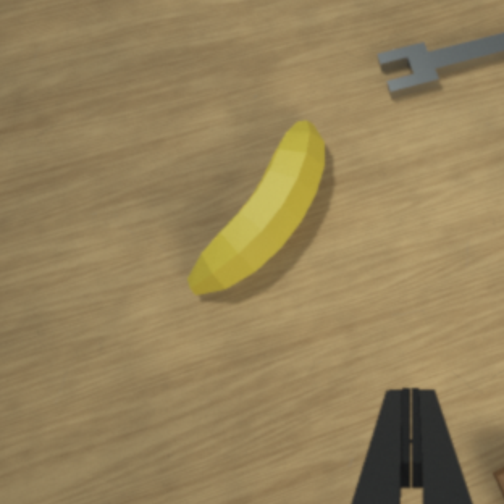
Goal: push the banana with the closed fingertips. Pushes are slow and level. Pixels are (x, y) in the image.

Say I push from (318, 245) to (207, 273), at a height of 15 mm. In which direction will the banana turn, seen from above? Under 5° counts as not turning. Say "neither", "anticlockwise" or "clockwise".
clockwise
